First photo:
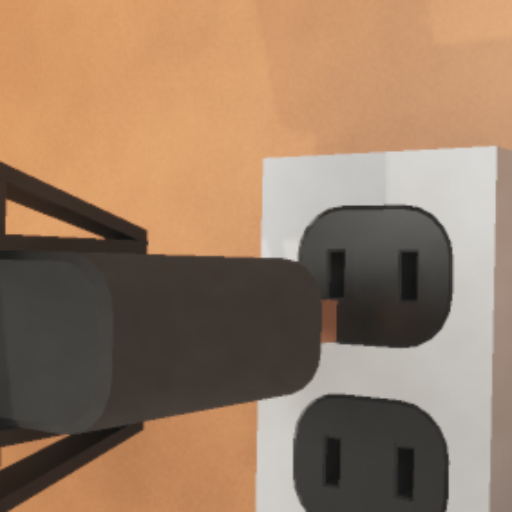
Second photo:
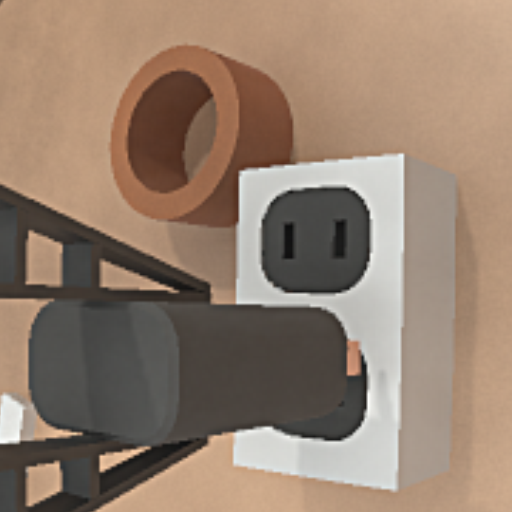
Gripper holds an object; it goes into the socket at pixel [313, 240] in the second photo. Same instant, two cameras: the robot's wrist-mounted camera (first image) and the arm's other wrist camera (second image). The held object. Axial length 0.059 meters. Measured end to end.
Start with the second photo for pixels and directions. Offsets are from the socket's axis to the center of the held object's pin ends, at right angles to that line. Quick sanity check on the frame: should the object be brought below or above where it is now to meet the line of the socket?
Above
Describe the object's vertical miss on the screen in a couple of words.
Too far down
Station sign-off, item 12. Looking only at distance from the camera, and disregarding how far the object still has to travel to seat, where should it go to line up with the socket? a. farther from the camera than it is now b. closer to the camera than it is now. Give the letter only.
a
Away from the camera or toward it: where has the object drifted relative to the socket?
Toward it
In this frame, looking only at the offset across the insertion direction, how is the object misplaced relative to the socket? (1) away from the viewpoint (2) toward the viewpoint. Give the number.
2
